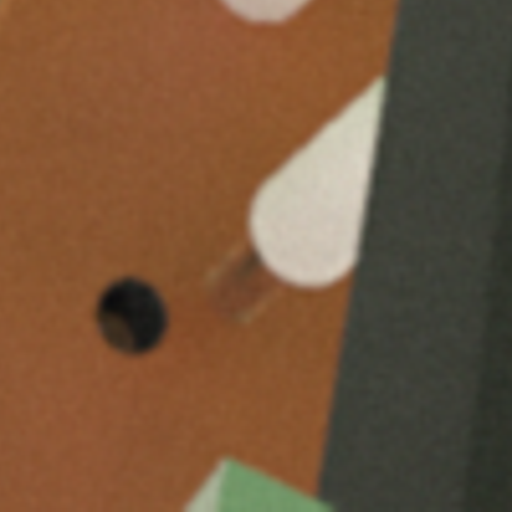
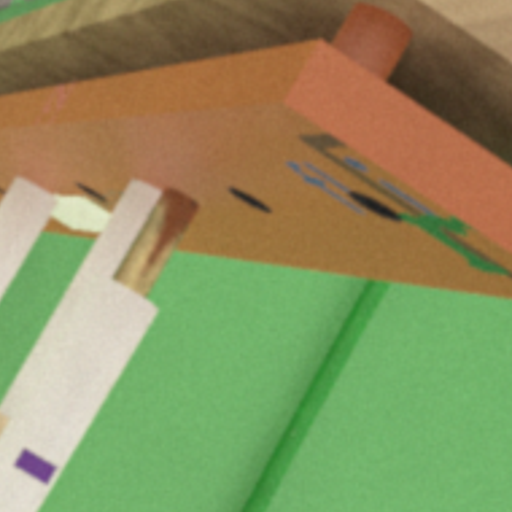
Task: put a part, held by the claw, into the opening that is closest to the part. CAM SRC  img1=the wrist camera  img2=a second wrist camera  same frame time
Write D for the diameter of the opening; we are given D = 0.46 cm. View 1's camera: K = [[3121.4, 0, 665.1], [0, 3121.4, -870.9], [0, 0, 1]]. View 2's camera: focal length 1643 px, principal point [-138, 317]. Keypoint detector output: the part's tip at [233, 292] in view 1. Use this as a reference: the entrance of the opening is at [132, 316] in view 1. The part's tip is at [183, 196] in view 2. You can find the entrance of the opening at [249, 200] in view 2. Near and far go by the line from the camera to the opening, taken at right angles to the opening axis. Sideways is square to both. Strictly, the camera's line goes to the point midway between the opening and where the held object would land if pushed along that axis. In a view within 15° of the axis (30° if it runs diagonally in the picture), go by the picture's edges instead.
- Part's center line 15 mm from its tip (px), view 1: [332, 202]
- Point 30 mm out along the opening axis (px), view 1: [332, 128]
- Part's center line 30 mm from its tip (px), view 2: [29, 456]
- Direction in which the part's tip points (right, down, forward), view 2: [0.51, -0.86, 0.00]
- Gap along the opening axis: 2.7 mm
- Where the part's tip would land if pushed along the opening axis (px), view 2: [197, 173]
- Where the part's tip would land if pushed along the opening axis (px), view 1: [216, 307]

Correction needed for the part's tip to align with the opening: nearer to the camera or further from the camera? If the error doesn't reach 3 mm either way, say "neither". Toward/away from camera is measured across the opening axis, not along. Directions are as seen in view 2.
neither

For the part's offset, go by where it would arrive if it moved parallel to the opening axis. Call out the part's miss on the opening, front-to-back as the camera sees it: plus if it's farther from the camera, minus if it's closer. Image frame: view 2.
+1.2 mm

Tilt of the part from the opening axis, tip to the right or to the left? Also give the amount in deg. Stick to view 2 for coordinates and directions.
0°

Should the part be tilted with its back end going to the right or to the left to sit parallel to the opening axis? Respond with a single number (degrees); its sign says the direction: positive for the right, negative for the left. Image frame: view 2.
0
